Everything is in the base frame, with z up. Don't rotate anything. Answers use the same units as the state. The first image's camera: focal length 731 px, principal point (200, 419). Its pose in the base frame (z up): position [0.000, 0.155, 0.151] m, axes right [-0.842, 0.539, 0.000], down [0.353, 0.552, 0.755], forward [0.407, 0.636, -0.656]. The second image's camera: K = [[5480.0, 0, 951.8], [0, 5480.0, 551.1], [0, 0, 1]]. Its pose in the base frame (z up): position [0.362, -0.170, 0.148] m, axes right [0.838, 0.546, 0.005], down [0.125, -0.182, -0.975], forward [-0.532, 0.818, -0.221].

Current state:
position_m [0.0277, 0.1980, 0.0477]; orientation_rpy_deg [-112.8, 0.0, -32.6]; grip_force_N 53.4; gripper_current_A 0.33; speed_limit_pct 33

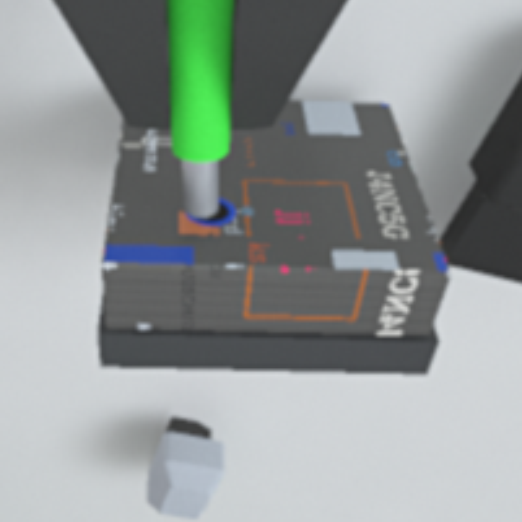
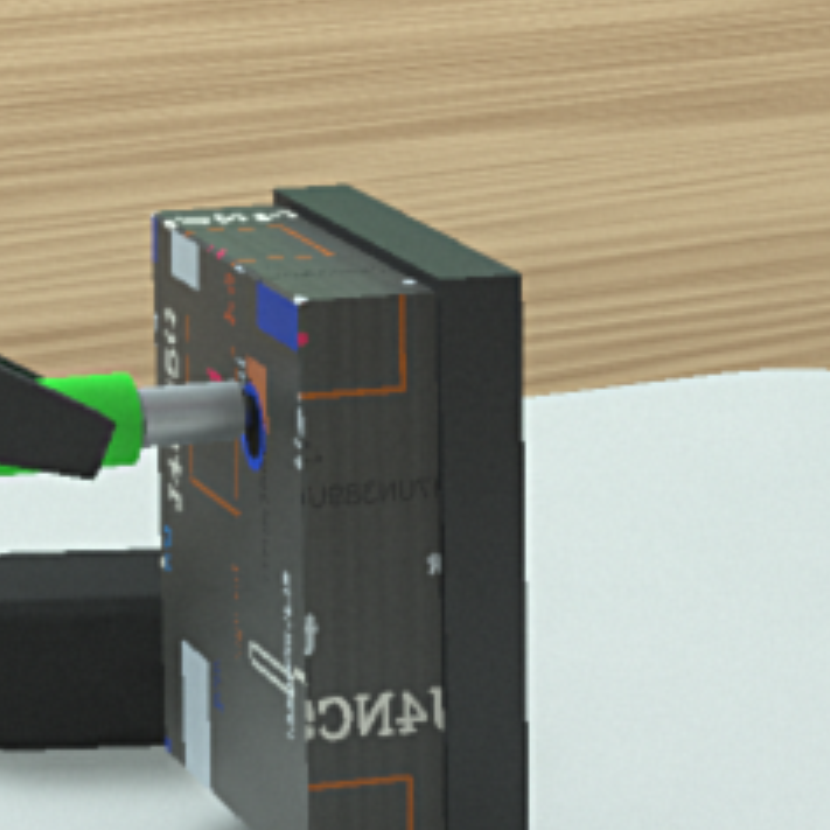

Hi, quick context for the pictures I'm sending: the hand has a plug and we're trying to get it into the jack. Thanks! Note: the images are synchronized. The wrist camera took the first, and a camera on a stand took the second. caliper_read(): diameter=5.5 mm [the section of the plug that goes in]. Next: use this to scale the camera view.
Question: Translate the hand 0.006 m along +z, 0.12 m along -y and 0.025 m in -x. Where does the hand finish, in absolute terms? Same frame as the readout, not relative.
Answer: [0.0027, 0.0780, 0.0537]
